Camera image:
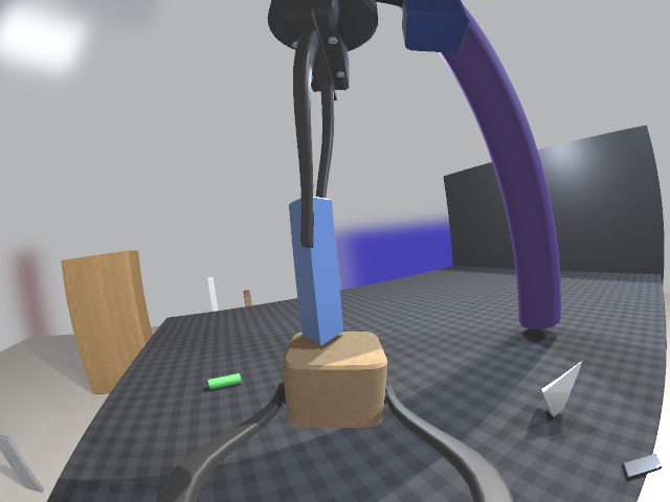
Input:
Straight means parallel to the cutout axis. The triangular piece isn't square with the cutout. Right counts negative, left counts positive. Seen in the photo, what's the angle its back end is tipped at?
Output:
5°

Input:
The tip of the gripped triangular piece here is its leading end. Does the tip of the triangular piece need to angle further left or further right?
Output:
Further left

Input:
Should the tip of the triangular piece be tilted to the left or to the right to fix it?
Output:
The tip should be tilted to the left.
